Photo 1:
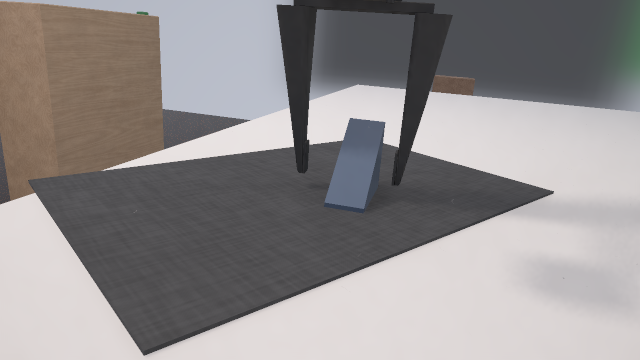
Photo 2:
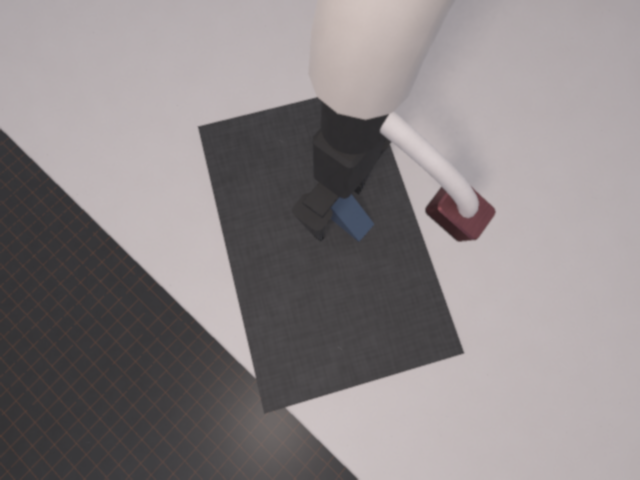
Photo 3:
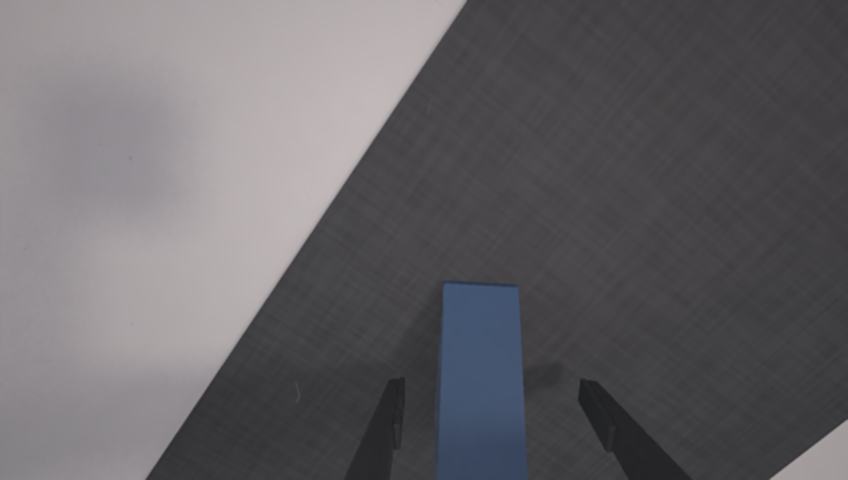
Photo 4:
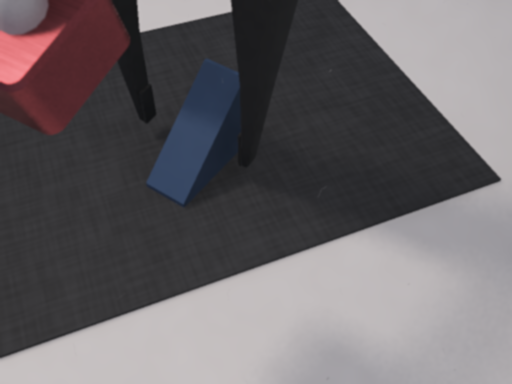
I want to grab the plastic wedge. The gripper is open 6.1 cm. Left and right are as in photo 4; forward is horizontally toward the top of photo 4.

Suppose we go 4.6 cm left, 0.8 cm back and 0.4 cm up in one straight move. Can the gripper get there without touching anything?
No.
